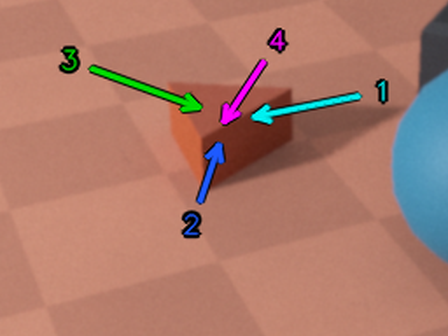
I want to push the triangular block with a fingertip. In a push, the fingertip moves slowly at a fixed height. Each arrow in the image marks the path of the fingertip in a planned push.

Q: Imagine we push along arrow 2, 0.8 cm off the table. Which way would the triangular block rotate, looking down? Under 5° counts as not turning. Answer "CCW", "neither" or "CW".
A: CW
